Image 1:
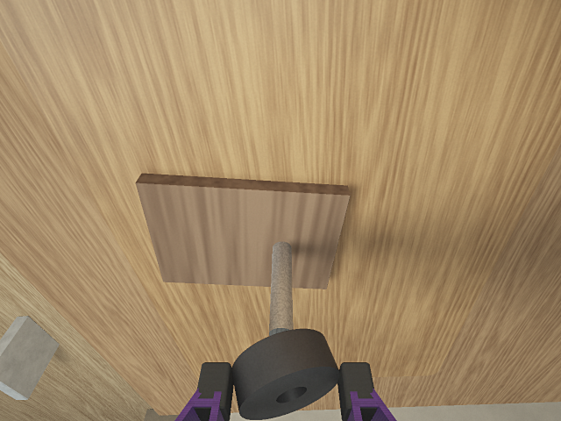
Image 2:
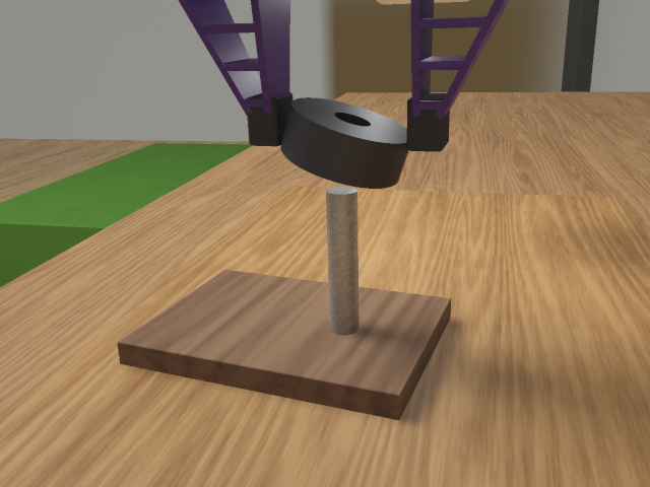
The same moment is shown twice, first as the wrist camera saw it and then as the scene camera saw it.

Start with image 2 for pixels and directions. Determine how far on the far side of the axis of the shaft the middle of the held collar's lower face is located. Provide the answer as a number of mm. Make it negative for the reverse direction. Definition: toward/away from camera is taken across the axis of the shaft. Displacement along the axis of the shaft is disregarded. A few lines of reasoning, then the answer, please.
Image 2: leading end at (339,162), shaft at (341,190)
Image 1: leading end at (280,356), shaft at (281,334)
Let g be the gap along the axis, d the offset away from image 2's camera, and s the offset to the right in image 2
s ≈ -0.4 mm
In image 2 it looks 8.3 mm out along the axis: 0.97 g + 0.24 d = 8.3
In image 1 it looks 7.9 mm out along the axis: 0.88 g - 0.46 d - 0.15 s = 7.9
Solving: g = 8.7 mm, d = -0.5 mm
=> -0.5
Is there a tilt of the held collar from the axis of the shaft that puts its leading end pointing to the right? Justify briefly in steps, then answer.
Leading end at (339,162)
10 mm back along its center line: (349,131)
If it were straight, that would be at (339,129)
The difference has a component of 9.6 px to the right
At about 3.36 px/mm, that's 9.6 / 3.36 = 2.9 mm
Its tail end leans asin(2.9 / 10) = 17° that way, so its leading end points to the left
=> No
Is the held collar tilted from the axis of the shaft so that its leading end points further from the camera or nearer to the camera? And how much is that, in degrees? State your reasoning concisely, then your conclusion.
Leading end at (339,162)
10 mm back along its center line: (349,131)
If it were straight, that would be at (339,129)
The difference has a component of 0.6 px nearer to the camera
At about 0.53 px/mm, that's 0.6 / 0.53 = 1.1 mm
Its tail end leans asin(1.1 / 10) = 6° that way, so its leading end points further from the camera
=> Further, 6°
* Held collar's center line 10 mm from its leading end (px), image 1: (288,383)
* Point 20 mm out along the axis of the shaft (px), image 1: (280,387)
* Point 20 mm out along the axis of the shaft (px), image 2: (340,125)
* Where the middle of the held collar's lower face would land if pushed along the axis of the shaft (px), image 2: (340,190)
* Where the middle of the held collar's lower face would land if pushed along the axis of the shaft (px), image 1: (280,334)
